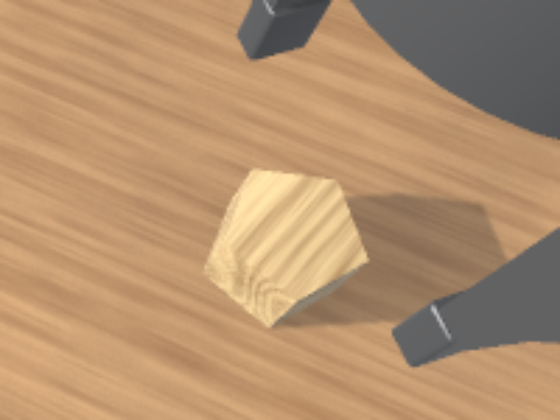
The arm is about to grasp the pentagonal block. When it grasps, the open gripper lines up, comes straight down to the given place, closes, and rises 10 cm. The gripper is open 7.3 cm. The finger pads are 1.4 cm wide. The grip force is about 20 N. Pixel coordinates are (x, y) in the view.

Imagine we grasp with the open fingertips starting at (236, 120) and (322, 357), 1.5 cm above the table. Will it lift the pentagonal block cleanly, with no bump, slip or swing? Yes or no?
Yes
